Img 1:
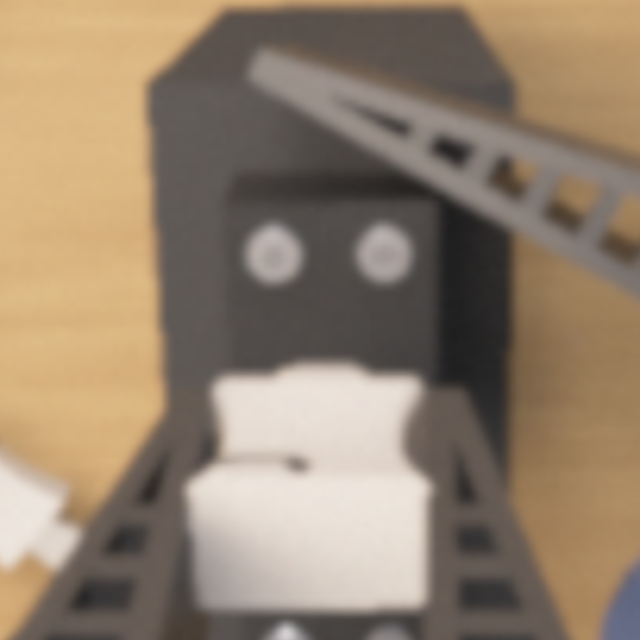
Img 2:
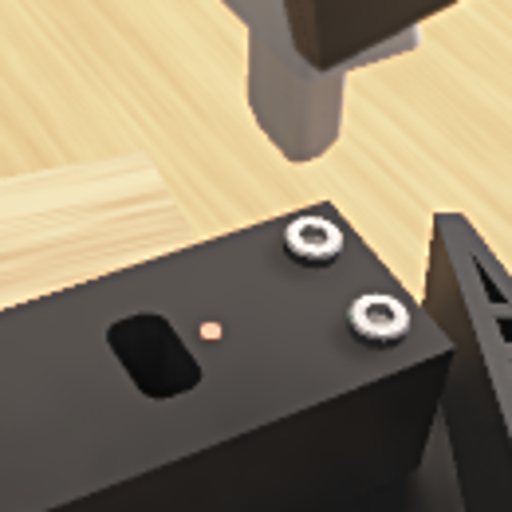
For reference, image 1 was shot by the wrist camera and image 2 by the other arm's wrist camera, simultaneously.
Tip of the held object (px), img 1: x=323, y=385
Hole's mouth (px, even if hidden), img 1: x=333, y=436
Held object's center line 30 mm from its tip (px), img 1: x=313, y=508
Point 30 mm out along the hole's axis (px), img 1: x=327, y=534
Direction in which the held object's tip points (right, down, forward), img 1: [-0.03, -0.41, 0.91]
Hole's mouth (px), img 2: x=153, y=354
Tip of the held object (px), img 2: x=291, y=136
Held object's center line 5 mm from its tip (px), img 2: x=294, y=90
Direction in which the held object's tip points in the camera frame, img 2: [0.01, 0.67, 0.74]
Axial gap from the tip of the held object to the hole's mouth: 21.5 mm
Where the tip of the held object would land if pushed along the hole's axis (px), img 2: x=267, y=311
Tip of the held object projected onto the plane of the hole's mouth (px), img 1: x=328, y=329

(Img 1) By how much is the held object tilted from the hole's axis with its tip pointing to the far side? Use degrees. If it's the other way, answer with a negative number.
-3

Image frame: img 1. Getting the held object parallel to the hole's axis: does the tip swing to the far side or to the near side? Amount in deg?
Far side, 3°

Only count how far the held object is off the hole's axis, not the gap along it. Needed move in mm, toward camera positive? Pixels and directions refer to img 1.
-12.3 mm

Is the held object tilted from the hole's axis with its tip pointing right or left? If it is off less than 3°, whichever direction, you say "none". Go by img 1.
none
